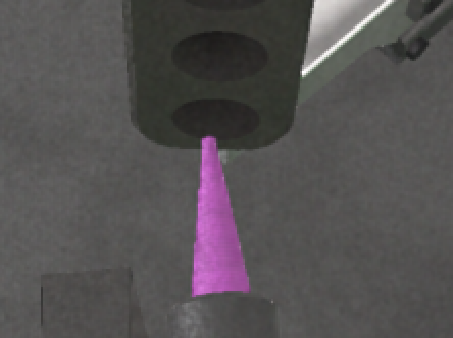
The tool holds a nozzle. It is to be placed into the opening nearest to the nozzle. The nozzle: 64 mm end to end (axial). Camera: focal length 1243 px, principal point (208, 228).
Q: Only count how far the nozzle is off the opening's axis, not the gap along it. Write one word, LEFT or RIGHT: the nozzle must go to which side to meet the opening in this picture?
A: RIGHT
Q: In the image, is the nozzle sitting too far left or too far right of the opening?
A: Left
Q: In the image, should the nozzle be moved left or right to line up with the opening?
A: Right
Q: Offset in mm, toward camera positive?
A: -5.6 mm
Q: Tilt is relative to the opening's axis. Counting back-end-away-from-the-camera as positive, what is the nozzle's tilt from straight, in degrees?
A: 4 degrees
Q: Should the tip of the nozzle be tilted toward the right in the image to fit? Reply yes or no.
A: yes
